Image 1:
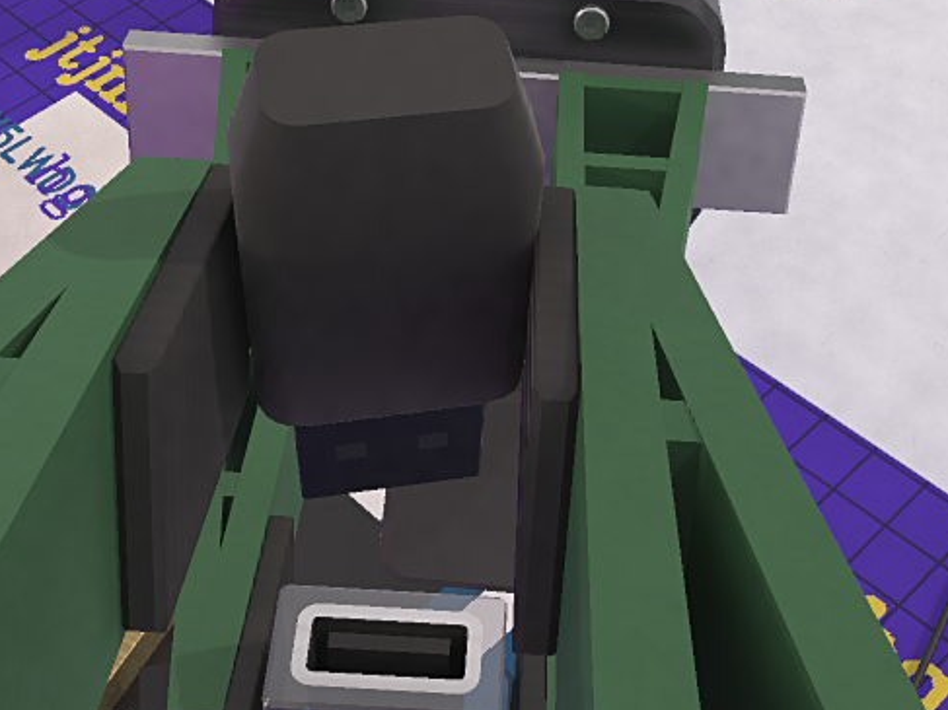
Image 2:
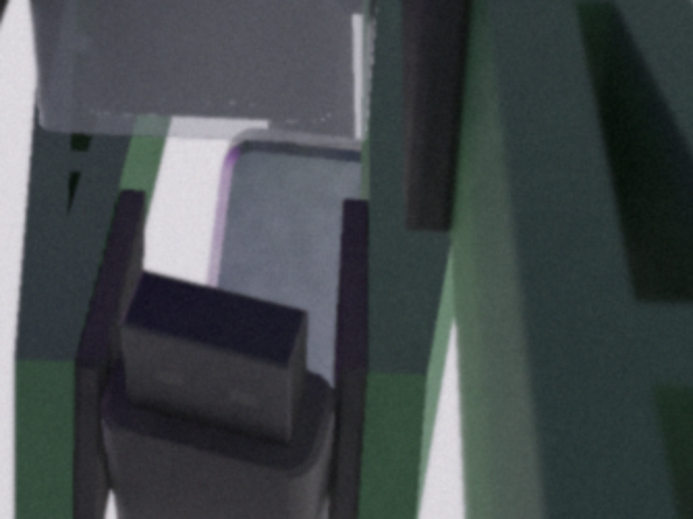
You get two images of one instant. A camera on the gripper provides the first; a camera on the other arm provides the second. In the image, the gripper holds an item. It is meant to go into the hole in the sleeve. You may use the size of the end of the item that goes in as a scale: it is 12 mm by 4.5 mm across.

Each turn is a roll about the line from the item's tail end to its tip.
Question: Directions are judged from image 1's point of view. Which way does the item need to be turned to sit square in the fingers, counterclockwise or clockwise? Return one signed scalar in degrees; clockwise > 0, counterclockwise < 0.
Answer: 13
